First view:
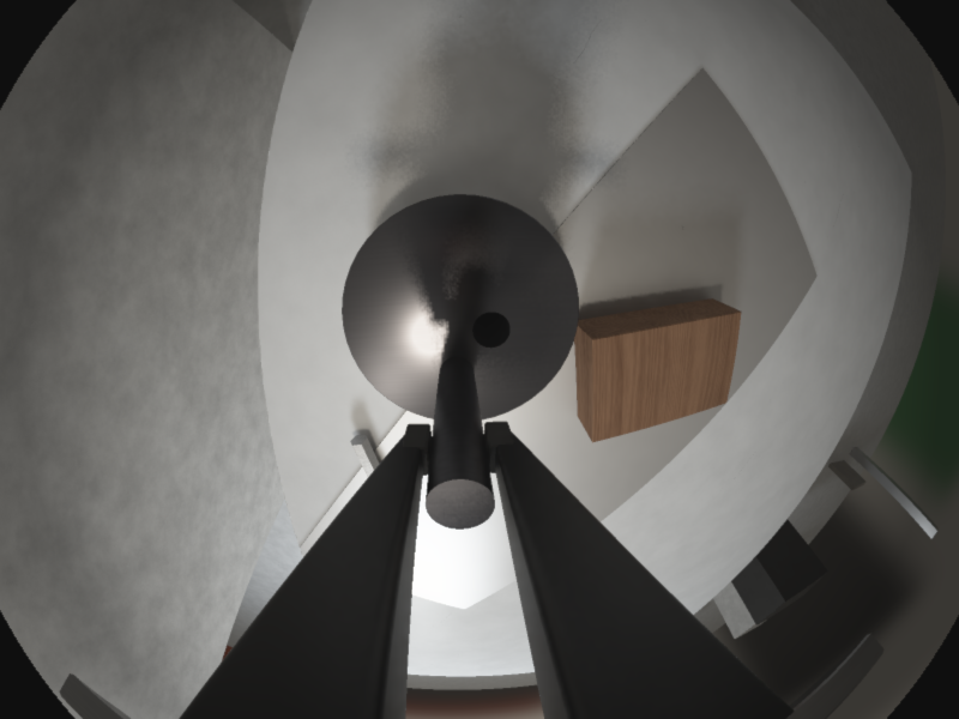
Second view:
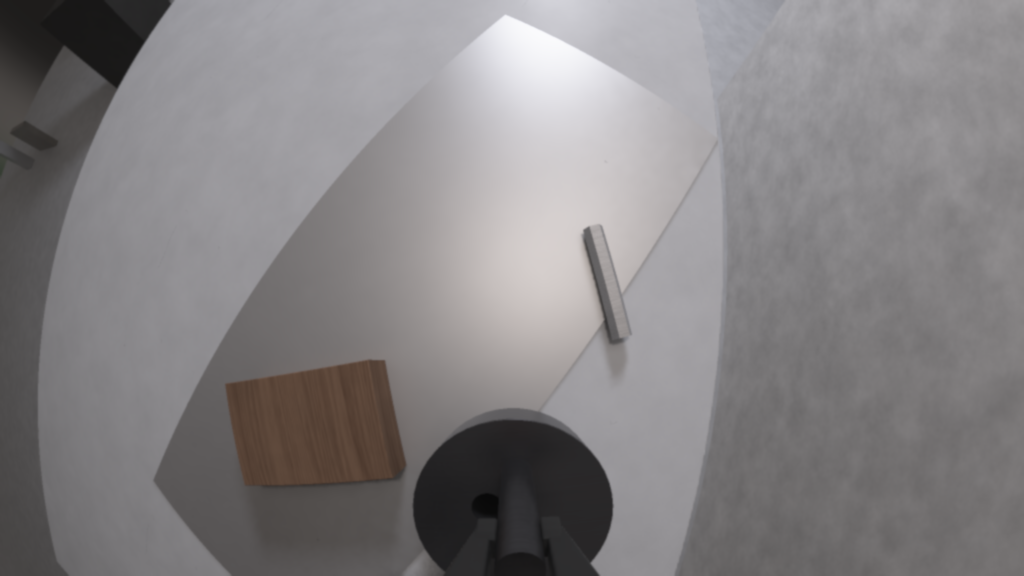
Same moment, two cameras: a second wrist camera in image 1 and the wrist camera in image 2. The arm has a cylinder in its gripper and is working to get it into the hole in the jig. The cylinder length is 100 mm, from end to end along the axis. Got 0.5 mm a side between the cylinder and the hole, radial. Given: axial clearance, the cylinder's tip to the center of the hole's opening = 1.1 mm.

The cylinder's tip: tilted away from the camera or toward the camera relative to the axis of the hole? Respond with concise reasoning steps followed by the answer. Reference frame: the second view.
If it were straight, the cylinder would be seen about 16° from end-on
It's seen about 22° from end-on
Its rear end leans 22 - 16 = 6° away from the camera, so its tip points toward the camera
Answer: Toward
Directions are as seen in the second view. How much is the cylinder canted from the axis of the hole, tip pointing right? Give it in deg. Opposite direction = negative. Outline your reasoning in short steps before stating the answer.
Tip at (516, 472)
50 mm back along its center line: (518, 510)
If it were straight, that would be at (517, 500)
The difference has a component of 1.8 px right
At about 2.16 px/mm, that's 1.8 / 2.16 = 0.8 mm
Its rear end leans asin(0.8 / 50) = 1° that way, so its tip points left
Answer: -1
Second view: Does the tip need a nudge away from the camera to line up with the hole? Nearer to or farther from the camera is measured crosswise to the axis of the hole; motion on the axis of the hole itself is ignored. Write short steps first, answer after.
The second view: tip at (516, 472), hole at (487, 507)
The first view: tip at (456, 373), hole at (491, 330)
Let g be the gap along the axis, d the offset away from the second view's camera, and s the offset to the right in the second view
s ≈ 15.2 mm
In the second view it looks -24.0 mm out along the axis: 0.37 g + 0.93 d - 0.08 s = -24.0
In the first view it looks 15.6 mm out along the axis: 0.34 g - 0.85 d - 0.4 s = 15.6
Solving: g = 1.3 mm, d = -25.0 mm
Answer: Yes
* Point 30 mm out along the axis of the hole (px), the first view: (499, 353)
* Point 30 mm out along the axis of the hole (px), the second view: (483, 527)
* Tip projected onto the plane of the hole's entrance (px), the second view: (516, 471)
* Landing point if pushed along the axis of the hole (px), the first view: (456, 372)
